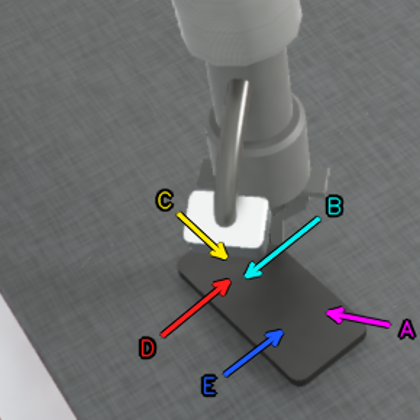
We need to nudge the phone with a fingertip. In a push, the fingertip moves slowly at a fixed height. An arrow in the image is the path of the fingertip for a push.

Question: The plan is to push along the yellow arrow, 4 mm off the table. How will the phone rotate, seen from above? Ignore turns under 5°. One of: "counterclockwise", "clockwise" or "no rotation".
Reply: no rotation
